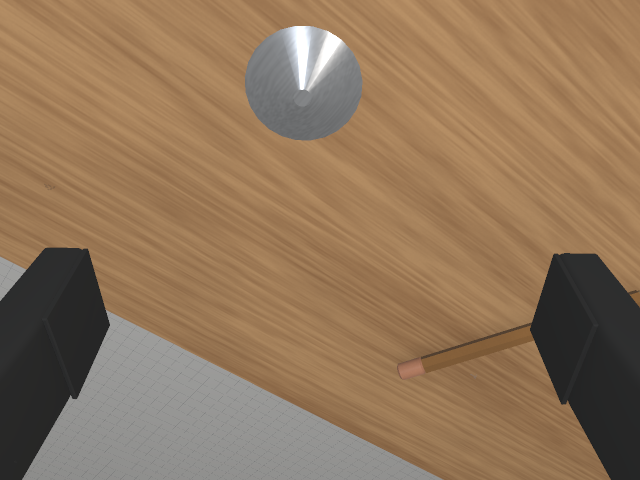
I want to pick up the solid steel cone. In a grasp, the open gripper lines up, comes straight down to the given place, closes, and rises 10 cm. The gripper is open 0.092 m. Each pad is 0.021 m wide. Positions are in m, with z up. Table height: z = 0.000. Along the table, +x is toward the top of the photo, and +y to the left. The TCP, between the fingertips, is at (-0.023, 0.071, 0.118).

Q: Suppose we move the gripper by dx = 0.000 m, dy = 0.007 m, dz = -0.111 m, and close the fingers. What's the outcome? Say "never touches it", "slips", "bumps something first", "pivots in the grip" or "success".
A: slips
